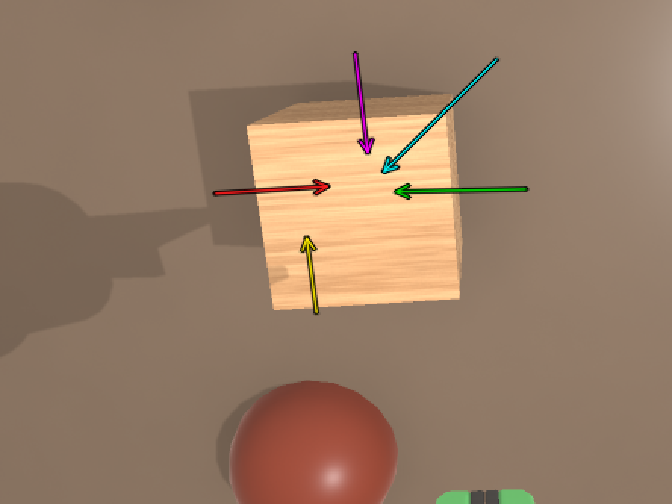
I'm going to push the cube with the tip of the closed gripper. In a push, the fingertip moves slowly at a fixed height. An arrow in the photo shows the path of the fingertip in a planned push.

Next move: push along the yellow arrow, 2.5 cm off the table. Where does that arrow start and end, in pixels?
From (316, 312) to (306, 237)

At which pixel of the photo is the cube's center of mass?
(371, 191)

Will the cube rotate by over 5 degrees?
Yes.
